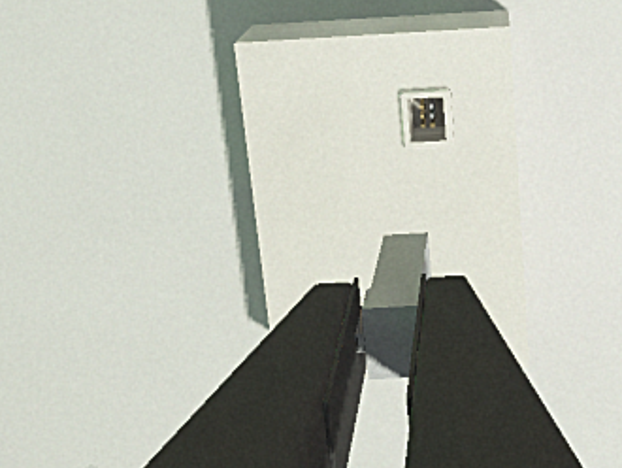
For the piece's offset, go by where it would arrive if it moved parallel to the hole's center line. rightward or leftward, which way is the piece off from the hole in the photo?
rightward
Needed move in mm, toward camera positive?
3.8 mm
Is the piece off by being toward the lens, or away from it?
Away from the lens, 3.8 mm.
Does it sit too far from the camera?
Yes.
